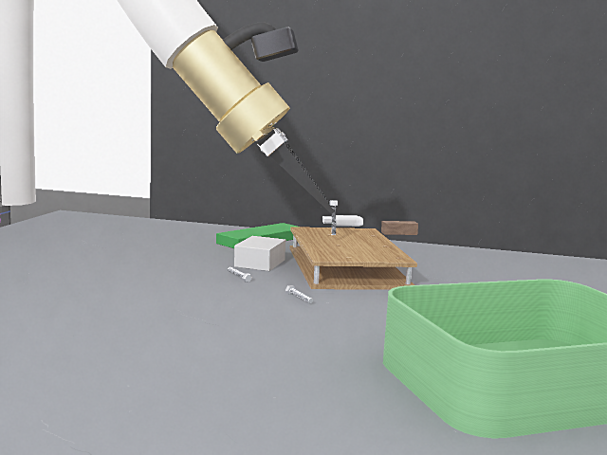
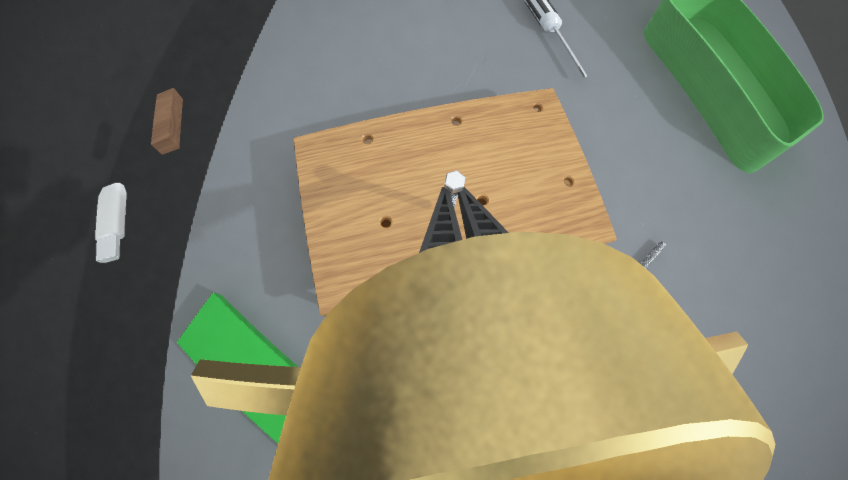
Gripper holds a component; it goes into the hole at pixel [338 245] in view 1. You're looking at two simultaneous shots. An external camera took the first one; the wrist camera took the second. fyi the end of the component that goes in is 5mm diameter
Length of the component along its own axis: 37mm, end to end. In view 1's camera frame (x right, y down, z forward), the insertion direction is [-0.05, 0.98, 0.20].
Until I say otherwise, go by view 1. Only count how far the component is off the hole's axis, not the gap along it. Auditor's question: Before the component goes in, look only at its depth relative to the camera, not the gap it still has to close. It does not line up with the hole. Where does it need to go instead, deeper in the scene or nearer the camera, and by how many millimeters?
Nearer the camera, 18.0 mm
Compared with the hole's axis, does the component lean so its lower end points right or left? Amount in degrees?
Right, 4°
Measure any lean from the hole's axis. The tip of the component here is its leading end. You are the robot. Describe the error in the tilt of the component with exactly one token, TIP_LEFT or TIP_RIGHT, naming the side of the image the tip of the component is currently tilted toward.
TIP_RIGHT
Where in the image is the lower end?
[333, 234]
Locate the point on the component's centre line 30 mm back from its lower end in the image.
[333, 206]
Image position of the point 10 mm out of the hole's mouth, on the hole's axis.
[339, 236]
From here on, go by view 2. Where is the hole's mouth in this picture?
[482, 200]
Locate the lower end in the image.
[449, 206]
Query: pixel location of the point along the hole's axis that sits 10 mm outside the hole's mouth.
[485, 192]
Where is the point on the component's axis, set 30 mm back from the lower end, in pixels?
[453, 185]
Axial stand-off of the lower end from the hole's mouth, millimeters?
7.1 mm
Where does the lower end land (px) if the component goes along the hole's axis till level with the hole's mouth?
[448, 211]
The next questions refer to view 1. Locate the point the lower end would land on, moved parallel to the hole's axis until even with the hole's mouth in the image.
[333, 241]
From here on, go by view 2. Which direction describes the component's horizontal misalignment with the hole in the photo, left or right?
Left
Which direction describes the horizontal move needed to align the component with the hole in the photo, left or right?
Right
